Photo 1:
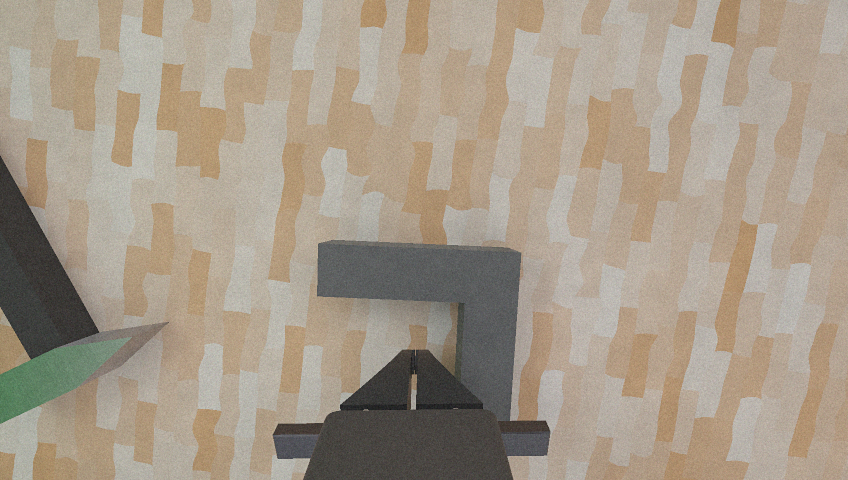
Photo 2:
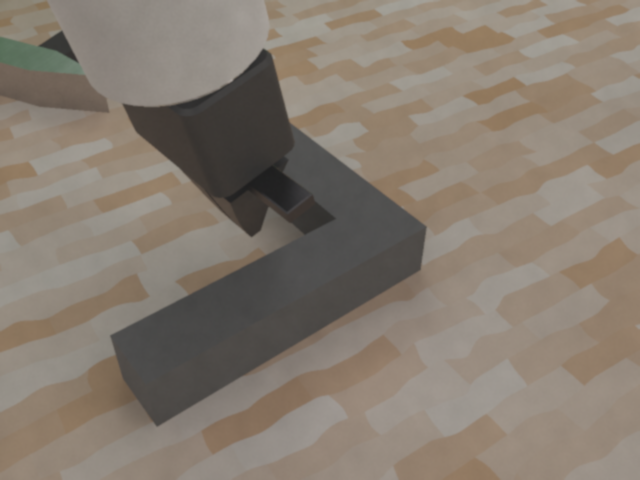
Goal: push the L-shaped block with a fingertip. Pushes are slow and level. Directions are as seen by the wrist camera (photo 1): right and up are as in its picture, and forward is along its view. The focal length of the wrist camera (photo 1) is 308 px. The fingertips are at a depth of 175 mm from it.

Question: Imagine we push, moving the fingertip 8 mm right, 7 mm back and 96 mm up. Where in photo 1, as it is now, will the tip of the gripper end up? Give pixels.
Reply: (430, 181)

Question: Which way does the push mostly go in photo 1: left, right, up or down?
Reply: up

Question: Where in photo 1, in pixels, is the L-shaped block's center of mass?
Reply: (450, 330)

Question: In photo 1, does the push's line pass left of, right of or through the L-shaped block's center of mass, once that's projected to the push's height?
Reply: Left of it

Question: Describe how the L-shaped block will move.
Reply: It slides, and turns clockwise by about 15° (seen from above).
